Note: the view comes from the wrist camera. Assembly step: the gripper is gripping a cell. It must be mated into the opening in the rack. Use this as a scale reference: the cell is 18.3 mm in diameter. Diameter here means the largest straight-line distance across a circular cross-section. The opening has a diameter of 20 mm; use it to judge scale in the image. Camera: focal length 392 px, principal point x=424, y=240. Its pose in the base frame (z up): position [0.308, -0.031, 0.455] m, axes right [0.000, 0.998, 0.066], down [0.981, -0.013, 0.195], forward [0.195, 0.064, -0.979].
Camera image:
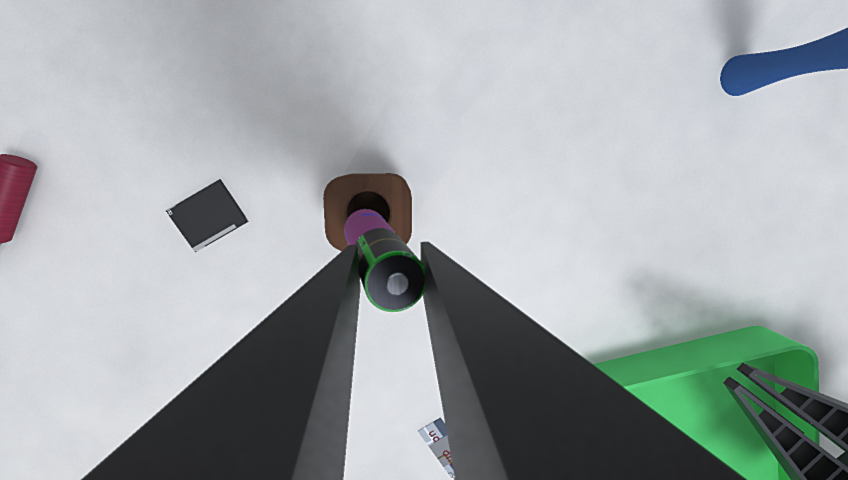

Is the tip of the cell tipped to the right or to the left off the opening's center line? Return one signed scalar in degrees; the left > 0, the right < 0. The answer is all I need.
12

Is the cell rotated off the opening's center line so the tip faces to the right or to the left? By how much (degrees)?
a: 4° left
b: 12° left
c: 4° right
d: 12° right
b

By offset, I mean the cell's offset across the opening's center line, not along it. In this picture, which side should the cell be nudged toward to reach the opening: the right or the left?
It should be nudged toward the right.

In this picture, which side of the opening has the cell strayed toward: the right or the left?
It has strayed toward the left.

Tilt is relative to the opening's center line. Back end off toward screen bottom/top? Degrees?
Toward screen bottom, 4°

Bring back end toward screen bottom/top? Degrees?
Toward screen top, 4°

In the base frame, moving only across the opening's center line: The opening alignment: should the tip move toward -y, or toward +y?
+y

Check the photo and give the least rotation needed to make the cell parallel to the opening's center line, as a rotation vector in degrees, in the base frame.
[12, -4, 0]

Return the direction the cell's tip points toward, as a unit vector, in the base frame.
[-0.07, -0.21, -0.97]

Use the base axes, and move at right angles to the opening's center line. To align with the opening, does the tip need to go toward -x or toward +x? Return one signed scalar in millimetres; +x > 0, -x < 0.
-6

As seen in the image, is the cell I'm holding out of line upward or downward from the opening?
downward
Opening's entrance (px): x=368, y=213
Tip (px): x=365, y=229
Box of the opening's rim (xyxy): [346, 191, 389, 234]
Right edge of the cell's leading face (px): x=385, y=228
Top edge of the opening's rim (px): x=367, y=191
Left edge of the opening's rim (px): x=346, y=213
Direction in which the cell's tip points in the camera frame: [-0.28, -0.26, 0.93]
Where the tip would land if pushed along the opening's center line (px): x=367, y=225
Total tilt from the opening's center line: 13°
